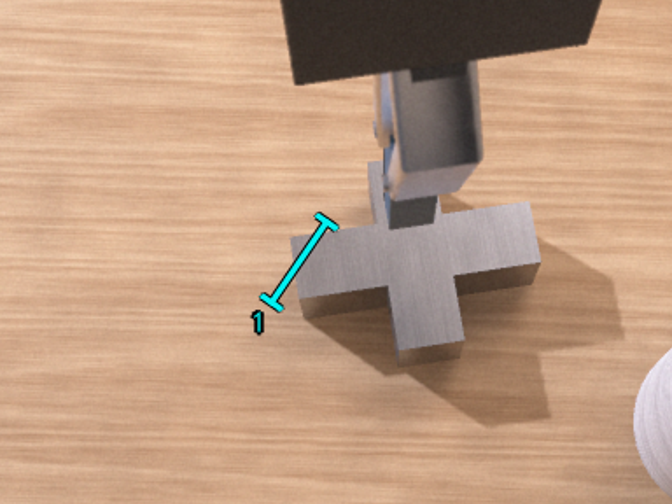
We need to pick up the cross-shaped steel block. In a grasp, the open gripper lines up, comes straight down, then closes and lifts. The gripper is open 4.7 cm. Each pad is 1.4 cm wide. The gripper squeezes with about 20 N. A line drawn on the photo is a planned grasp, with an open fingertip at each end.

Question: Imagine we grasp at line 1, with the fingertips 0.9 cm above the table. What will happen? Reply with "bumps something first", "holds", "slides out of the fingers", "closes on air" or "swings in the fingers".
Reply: slides out of the fingers
